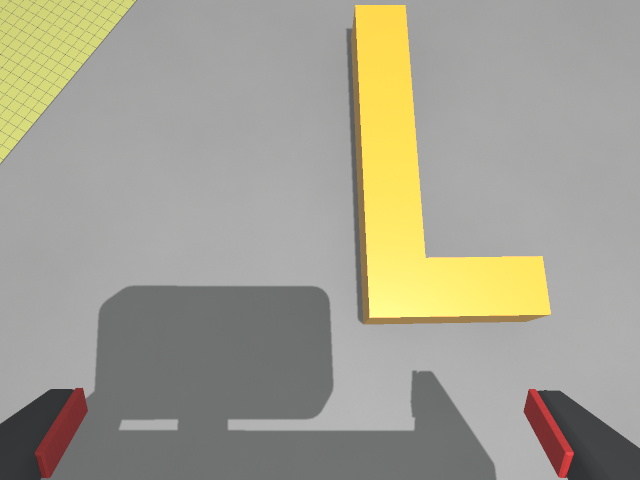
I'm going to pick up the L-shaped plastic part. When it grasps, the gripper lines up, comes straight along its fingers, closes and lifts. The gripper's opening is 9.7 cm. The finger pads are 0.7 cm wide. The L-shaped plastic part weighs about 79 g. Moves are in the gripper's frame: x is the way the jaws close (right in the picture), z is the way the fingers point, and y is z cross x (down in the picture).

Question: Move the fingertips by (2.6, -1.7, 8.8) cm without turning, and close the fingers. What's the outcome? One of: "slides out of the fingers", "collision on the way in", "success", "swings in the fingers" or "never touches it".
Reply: never touches it

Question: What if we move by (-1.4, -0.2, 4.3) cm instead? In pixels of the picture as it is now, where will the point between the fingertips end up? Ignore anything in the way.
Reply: (261, 292)
